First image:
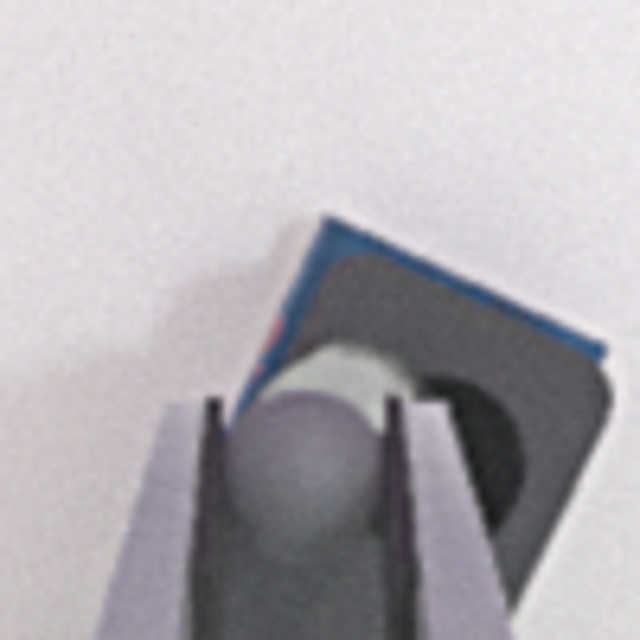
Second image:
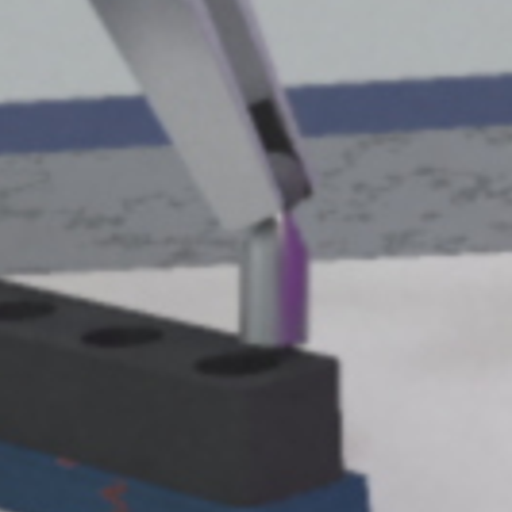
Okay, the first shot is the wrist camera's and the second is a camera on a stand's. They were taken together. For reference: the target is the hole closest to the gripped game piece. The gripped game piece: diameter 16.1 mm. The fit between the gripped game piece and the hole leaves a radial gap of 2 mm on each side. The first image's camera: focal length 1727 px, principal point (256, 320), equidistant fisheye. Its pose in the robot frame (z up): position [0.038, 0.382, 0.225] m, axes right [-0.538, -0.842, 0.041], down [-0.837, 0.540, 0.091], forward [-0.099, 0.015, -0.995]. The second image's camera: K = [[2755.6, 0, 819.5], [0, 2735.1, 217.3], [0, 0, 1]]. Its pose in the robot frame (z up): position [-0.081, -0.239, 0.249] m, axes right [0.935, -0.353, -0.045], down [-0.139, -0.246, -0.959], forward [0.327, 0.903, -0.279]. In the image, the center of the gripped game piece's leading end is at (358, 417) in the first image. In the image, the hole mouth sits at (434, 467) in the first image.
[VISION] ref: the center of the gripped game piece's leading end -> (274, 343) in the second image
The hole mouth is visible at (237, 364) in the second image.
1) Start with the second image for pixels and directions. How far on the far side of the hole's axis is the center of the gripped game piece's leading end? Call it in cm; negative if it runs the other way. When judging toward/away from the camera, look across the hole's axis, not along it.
+0.52
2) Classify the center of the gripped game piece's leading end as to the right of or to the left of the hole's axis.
Right
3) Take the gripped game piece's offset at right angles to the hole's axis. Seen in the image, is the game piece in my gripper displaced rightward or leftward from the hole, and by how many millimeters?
Rightward, 8.6 mm
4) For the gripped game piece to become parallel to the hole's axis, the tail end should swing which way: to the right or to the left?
Left
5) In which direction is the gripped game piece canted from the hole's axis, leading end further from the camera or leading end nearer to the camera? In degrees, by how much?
Nearer, 8.3°
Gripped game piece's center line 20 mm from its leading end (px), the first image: (332, 444)
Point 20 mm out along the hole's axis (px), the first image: (449, 497)
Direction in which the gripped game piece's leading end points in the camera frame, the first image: [0.18, -0.07, 0.98]
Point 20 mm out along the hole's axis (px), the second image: (233, 281)
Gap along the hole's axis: 0.32 cm
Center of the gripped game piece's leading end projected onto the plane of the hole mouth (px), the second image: (274, 356)
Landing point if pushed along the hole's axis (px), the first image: (357, 413)
